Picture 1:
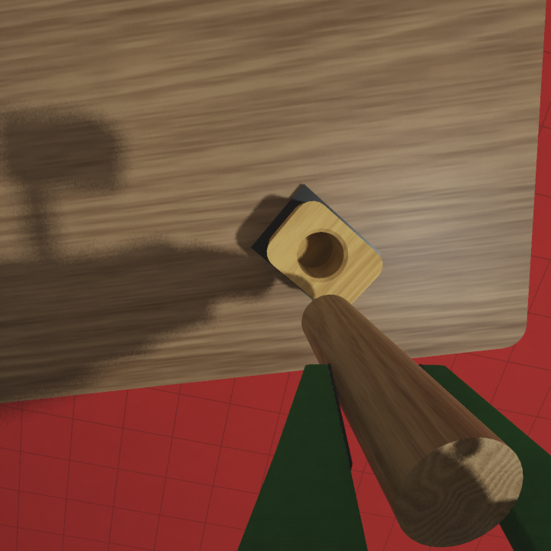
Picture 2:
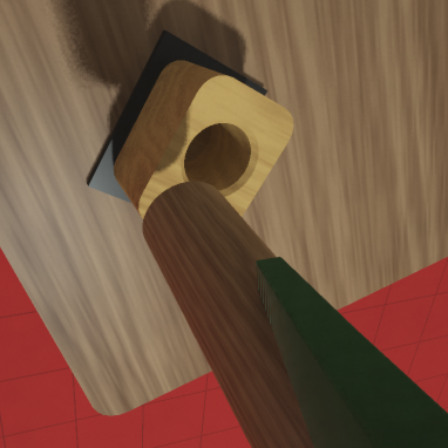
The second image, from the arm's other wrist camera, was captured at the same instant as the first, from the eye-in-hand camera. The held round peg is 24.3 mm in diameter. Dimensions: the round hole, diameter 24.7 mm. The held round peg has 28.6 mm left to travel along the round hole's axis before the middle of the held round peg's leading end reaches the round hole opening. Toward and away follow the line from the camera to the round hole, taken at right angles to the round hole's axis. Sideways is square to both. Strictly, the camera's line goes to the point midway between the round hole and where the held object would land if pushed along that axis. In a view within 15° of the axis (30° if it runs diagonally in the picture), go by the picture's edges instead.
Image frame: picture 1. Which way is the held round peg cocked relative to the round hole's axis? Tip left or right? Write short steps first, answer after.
Tip at (328, 320)
50 mm back along its center line: (379, 388)
If it were straight, that would be at (359, 385)
The difference has a component of 21.2 px right
At about 3.57 px/mm, that's 21.2 / 3.57 = 5.9 mm
Its rear end leans asin(5.9 / 50) = 7° that way, so its tip points left
Answer: left
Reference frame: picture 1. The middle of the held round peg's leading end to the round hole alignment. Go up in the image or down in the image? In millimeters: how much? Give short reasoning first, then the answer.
Tip at (328, 320), round hole at (320, 256)
Gap along the axis ≈ 28.6 mm
Pushed straight in, it lands at (319, 301)
Its miss has a component of 45.5 px down in the image
Scale that way ≈ 1.84 px/mm
Offset = 45.5 / 1.84 = 24.7 mm
Answer: 24.7 mm up
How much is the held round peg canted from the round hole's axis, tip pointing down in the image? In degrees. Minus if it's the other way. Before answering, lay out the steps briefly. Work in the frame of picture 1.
Tip at (328, 320)
50 mm back along its center line: (379, 388)
If it were straight, that would be at (359, 385)
The difference has a component of 4.0 px down in the image
At about 3.21 px/mm, that's 4.0 / 3.21 = 1.2 mm
Its rear end leans asin(1.2 / 50) = 1° that way, so its tip points up in the image
Answer: -1
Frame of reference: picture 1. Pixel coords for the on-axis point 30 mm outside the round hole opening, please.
(331, 266)
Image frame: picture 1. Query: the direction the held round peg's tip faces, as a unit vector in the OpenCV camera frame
[-0.12, -0.23, 0.97]
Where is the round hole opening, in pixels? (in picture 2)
(220, 160)
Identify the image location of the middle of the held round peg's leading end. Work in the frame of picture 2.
(184, 220)
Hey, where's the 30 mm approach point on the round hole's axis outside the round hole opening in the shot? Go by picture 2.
(268, 195)
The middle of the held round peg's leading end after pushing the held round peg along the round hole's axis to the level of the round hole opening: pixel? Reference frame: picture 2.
(151, 181)
